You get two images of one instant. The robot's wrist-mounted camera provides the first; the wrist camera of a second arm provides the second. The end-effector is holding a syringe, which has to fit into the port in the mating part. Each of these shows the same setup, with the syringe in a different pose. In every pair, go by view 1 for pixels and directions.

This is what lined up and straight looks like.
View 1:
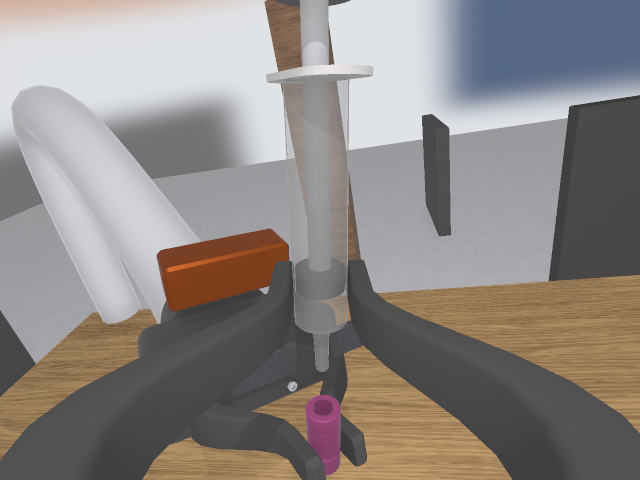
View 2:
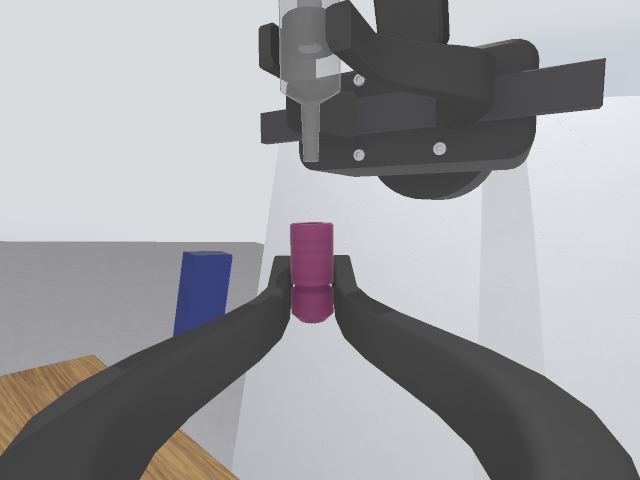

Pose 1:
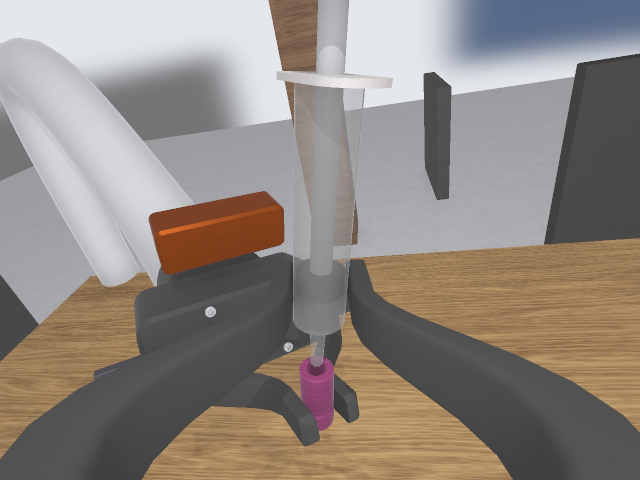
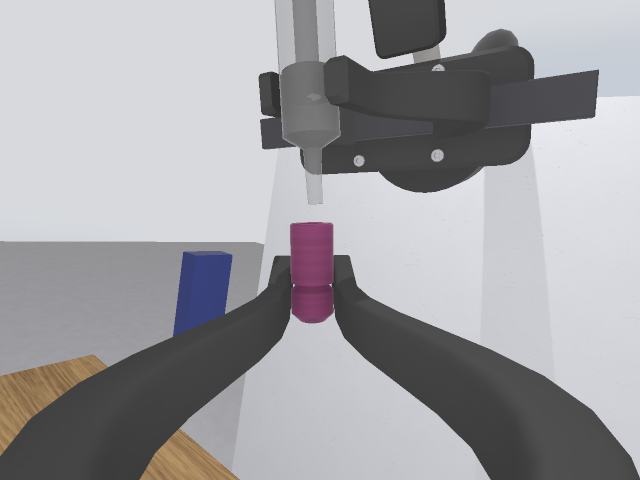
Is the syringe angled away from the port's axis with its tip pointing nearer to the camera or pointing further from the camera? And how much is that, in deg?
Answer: 0 degrees
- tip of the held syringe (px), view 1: (316, 362)
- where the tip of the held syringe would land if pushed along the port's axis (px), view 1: (316, 373)
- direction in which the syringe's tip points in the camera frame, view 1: [-0.03, 0.89, 0.45]

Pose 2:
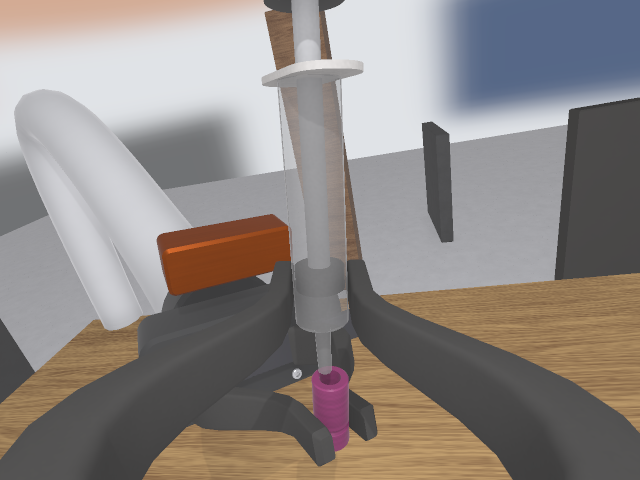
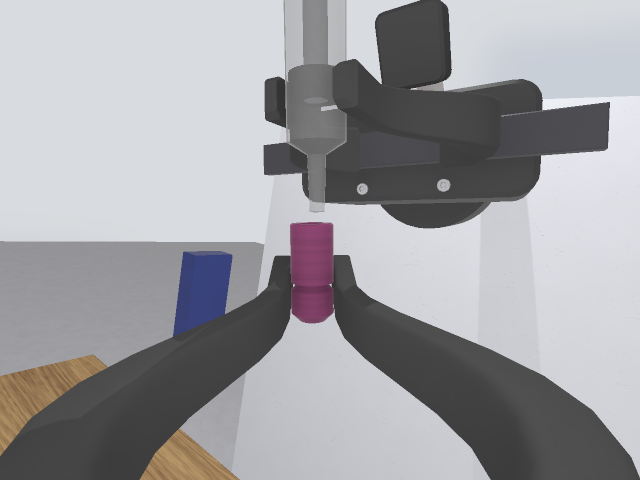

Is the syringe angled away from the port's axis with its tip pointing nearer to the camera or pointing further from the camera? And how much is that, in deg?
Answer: 2 degrees nearer
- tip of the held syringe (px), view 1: (325, 370)
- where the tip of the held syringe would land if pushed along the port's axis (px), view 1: (325, 378)
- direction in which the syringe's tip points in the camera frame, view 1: [0.05, 0.95, 0.29]
